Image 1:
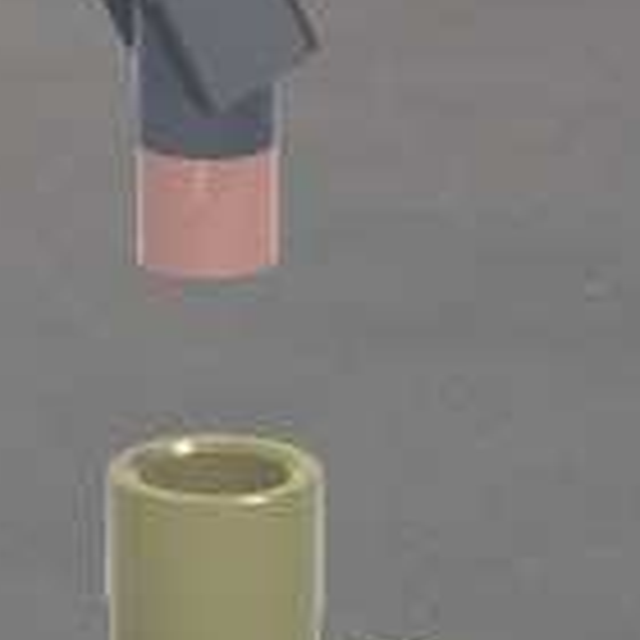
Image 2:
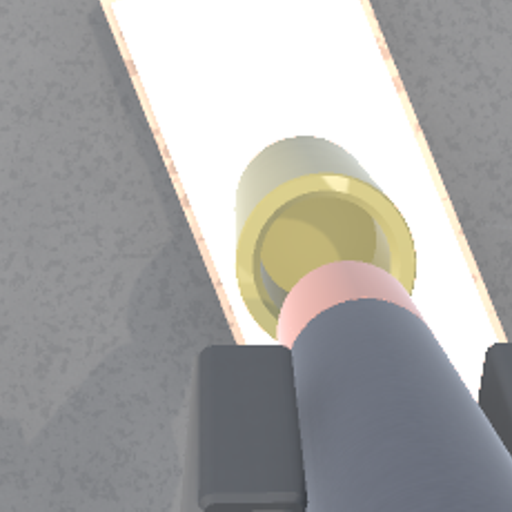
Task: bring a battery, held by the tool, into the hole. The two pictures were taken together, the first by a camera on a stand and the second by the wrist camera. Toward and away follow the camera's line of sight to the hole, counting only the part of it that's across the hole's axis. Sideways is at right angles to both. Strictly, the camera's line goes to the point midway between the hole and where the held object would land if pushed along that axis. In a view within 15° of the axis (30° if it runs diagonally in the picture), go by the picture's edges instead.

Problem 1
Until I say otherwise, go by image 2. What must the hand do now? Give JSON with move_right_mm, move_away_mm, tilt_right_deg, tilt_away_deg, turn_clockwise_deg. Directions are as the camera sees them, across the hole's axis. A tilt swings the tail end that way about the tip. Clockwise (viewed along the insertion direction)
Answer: {"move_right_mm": 0.4, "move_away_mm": -0.8, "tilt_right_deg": 0, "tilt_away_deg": 0, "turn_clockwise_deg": 0}
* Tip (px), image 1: (206, 261)
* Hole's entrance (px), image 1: (214, 467)
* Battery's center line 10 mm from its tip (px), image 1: (206, 187)
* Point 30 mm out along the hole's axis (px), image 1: (213, 252)
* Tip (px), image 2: (348, 331)
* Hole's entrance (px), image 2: (326, 264)
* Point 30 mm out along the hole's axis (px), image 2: (350, 327)
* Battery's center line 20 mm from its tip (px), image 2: (371, 394)
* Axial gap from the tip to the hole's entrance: 28.8 mm
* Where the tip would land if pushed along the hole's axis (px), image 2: (325, 270)
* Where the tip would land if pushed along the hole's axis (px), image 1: (207, 468)
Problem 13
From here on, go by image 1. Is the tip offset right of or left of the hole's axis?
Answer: Left
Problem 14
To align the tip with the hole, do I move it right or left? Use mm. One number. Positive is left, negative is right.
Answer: -0.9
